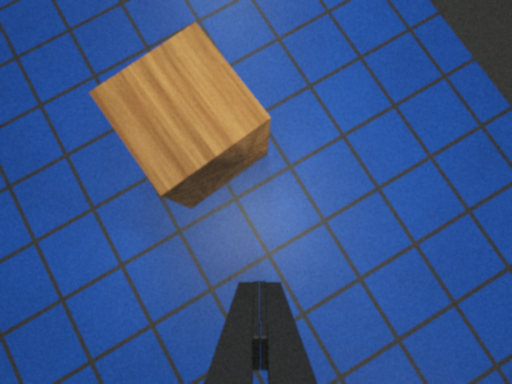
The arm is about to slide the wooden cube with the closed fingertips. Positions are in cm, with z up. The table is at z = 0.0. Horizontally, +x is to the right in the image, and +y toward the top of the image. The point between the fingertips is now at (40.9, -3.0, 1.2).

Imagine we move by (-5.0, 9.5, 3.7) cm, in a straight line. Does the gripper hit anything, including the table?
Yes

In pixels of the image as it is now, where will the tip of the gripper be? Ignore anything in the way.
(105, 10)
